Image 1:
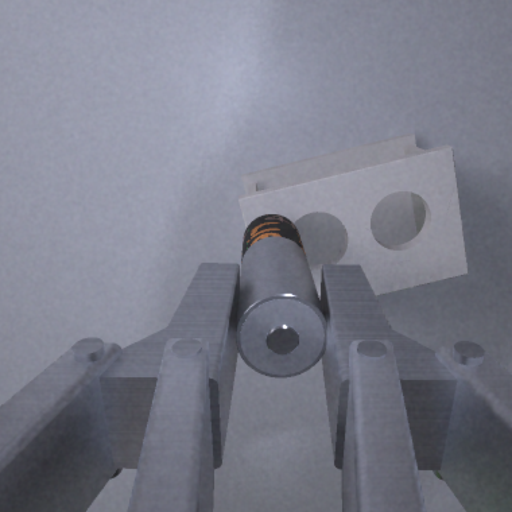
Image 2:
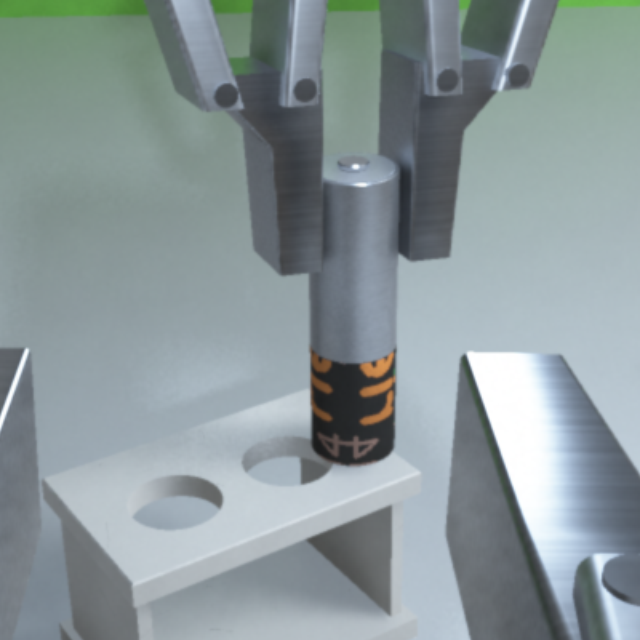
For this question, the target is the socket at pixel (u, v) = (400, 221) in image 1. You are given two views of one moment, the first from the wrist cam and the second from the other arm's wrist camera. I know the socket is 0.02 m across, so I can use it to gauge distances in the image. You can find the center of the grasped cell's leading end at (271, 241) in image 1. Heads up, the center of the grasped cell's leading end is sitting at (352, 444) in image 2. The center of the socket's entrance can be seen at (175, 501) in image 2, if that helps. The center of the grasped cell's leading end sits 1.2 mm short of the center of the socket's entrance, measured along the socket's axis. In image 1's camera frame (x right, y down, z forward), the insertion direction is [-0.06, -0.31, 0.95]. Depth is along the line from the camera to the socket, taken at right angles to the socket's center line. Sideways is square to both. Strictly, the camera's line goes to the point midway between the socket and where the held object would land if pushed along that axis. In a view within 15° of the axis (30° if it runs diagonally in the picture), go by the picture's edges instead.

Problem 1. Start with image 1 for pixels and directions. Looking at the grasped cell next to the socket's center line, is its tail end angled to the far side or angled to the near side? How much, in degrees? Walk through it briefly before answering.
Tip at (271, 241)
50 mm back along its center line: (279, 306)
If it were straight, that would be at (278, 308)
The difference has a component of 2.2 px to the near side
At about 4.12 px/mm, that's 2.2 / 4.12 = 0.5 mm
Its tail end leans asin(0.5 / 50) = 1° that way, so its tip points to the far side
Answer: 1° to the near side
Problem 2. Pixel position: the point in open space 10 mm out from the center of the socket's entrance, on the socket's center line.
(410, 230)
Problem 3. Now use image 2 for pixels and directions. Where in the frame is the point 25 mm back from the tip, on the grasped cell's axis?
(353, 344)
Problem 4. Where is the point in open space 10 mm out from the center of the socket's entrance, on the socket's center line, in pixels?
(172, 461)
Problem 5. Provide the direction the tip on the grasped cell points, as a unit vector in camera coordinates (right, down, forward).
[0.03, 0.89, 0.45]
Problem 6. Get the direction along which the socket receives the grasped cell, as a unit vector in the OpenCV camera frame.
[0.03, 0.90, 0.44]
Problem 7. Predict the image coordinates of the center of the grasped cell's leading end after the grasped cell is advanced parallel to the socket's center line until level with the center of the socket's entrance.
(352, 449)
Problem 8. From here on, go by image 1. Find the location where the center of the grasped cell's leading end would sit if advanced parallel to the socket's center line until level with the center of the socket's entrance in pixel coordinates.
(271, 240)
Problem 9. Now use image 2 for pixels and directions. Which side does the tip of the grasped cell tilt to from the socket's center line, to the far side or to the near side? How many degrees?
1° to the far side
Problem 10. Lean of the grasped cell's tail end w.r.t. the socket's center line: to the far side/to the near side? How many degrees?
1° to the near side
